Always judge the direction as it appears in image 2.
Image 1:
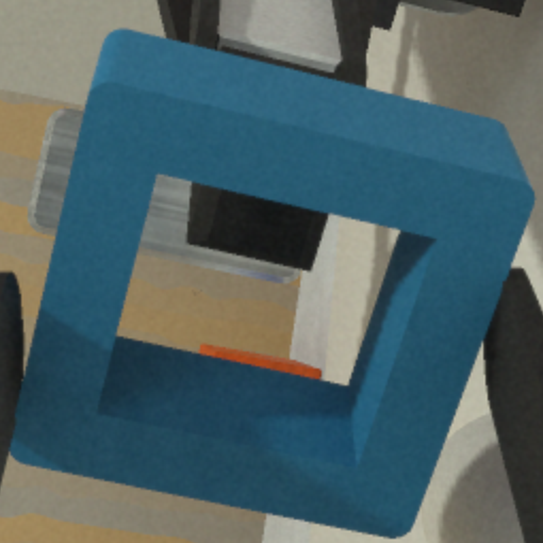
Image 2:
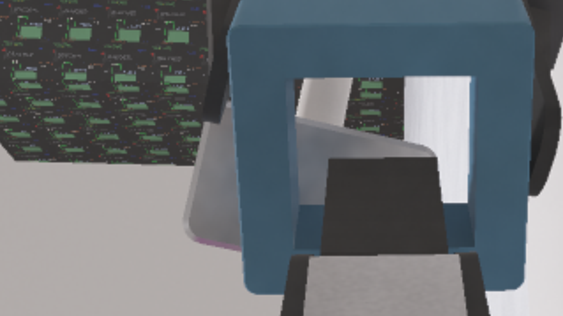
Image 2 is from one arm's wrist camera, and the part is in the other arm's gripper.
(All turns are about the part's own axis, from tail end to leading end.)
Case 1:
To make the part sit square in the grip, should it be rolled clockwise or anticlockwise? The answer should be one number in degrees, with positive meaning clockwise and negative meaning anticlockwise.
+15
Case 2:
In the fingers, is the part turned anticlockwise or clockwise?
anticlockwise
